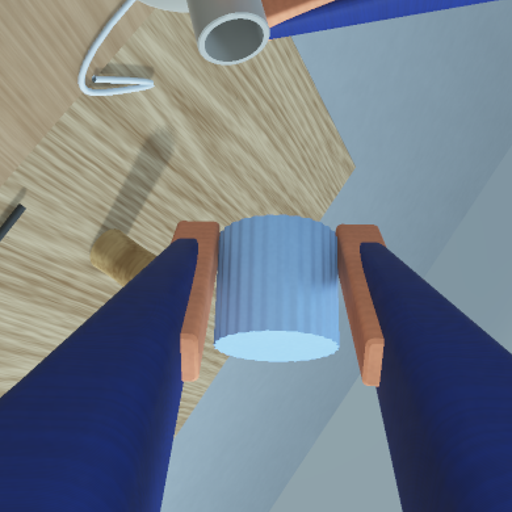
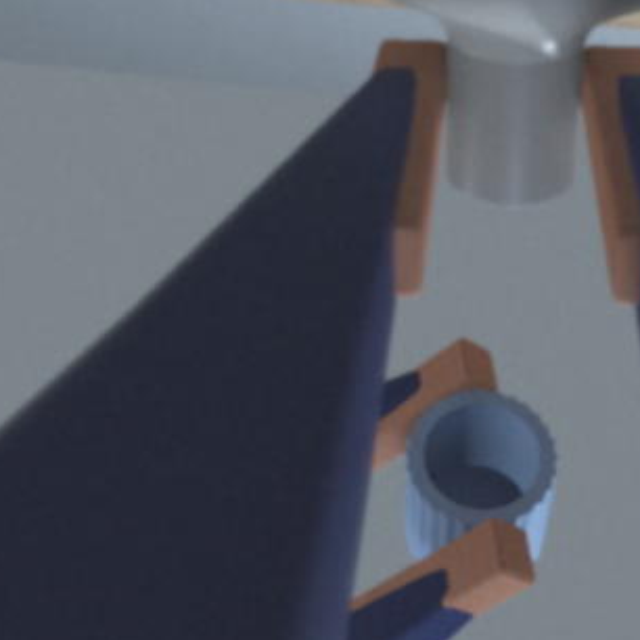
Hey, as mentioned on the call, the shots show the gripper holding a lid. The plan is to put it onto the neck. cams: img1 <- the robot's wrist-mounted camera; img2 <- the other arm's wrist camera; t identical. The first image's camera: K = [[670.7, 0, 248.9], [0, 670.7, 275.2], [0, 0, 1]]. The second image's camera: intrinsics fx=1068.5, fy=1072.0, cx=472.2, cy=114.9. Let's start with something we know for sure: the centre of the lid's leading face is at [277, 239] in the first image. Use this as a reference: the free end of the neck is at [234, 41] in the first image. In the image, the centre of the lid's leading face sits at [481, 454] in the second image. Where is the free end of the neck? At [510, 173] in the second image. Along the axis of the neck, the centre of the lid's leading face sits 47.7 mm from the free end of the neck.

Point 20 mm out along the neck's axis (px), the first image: [255, 119]
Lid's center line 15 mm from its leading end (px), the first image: [276, 318]
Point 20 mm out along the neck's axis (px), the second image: [504, 306]
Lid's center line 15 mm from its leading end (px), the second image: [476, 507]
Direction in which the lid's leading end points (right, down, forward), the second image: [0.05, -0.74, -0.67]
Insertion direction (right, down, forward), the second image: [0.02, -0.89, -0.46]
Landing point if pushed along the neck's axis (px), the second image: [491, 165]
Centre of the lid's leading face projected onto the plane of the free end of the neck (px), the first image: [223, 36]
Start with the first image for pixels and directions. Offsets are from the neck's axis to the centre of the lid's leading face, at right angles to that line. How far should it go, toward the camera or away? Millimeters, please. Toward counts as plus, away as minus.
-2 mm
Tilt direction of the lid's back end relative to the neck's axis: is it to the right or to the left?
Left
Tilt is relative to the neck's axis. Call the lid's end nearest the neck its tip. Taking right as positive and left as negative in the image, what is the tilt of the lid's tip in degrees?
14°
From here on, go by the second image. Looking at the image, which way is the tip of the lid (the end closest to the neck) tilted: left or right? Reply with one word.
right
